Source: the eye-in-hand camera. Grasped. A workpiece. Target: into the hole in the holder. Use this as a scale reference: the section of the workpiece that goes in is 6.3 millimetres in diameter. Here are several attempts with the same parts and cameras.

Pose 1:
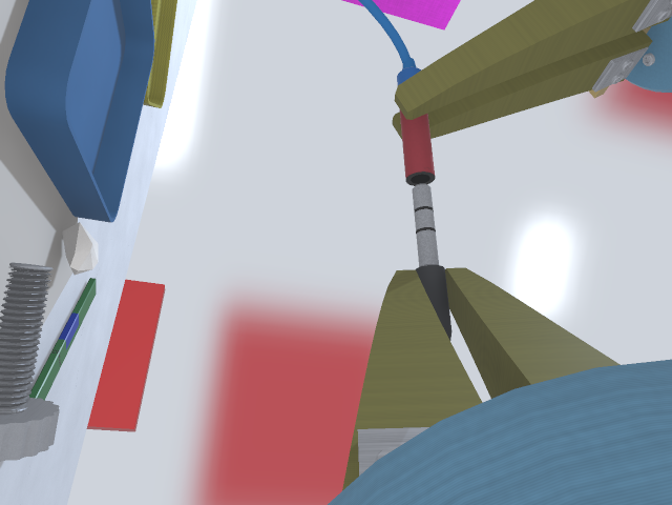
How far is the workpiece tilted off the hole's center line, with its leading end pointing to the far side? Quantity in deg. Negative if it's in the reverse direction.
0

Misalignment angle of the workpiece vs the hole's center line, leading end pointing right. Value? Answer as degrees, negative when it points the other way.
0

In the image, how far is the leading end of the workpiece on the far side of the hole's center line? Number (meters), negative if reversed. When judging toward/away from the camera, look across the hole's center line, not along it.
0.0000

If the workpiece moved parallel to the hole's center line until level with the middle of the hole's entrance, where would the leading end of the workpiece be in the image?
(420, 179)

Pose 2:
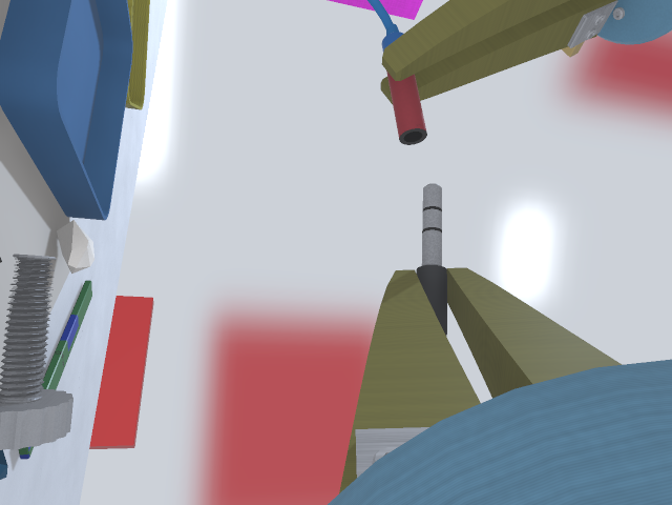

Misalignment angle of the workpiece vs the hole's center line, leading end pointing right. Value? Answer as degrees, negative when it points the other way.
+10

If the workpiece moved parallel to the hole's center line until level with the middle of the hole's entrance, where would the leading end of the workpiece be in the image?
(422, 135)

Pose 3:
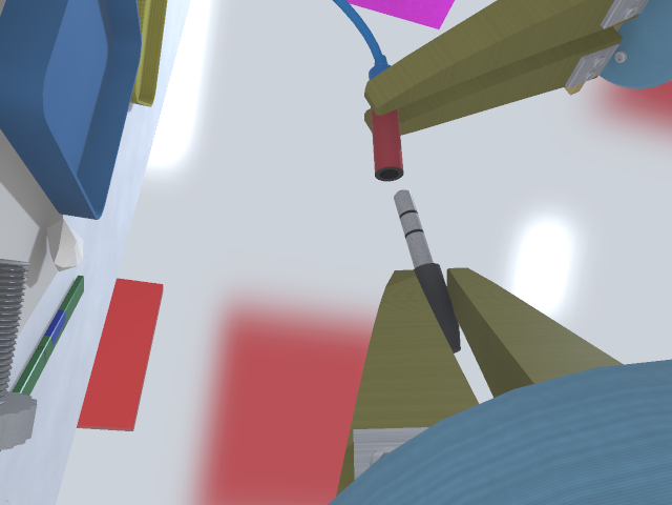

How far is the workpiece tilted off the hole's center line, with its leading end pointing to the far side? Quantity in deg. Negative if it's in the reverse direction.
+5

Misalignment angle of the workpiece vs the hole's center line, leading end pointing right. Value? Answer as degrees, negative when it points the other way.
-10

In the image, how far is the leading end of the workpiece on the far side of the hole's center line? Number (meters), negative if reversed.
+0.0034

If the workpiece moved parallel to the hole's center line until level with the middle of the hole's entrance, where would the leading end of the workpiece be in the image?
(400, 177)

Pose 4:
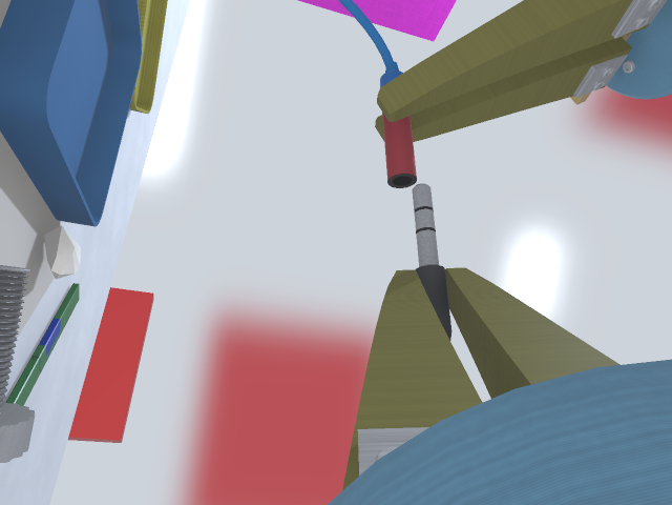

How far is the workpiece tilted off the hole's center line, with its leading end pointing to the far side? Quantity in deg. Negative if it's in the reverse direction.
-1

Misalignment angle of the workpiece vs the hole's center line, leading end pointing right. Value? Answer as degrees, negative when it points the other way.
0

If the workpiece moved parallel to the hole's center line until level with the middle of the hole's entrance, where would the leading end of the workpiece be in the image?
(420, 180)
